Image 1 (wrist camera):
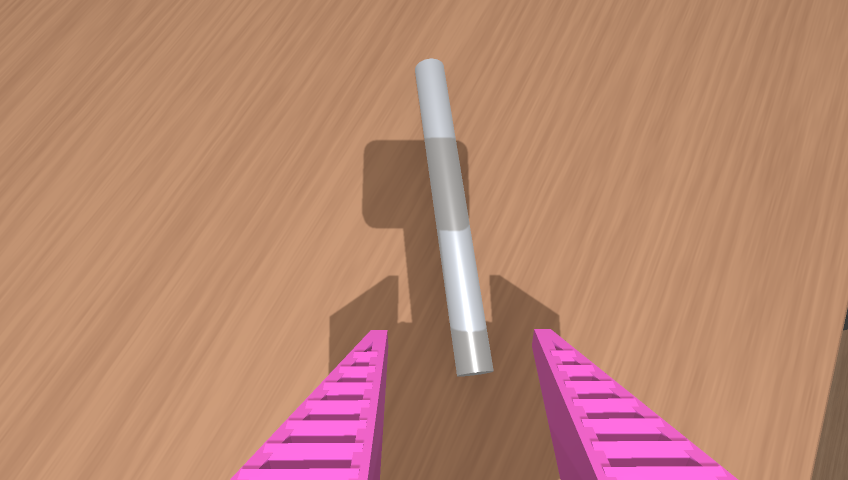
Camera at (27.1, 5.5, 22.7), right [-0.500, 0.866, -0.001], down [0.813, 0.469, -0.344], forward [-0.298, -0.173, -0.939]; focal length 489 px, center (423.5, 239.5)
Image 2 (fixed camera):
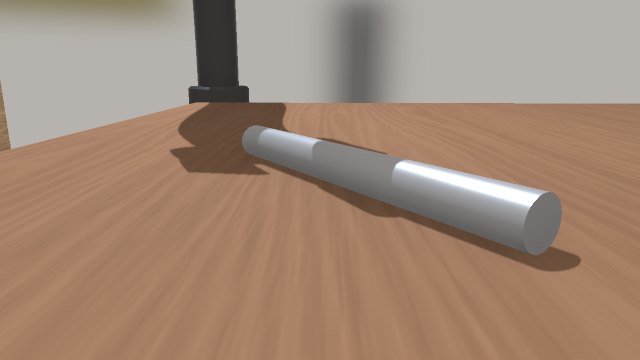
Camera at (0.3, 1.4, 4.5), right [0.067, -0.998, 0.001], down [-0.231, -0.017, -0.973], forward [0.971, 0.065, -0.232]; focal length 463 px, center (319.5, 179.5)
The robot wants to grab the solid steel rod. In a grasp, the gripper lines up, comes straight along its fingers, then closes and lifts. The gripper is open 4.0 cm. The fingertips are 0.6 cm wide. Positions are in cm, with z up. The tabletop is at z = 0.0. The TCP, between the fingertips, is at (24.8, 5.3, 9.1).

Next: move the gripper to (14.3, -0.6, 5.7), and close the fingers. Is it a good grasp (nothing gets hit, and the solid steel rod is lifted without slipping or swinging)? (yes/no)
no

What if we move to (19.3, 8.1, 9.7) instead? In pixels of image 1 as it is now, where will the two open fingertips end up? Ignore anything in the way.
(569, 217) and (707, 216)

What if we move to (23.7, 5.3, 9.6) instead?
(407, 301) and (553, 300)

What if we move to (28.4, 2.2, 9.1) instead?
(218, 400) and (369, 399)

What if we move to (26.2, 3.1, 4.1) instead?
(328, 363) and (436, 363)
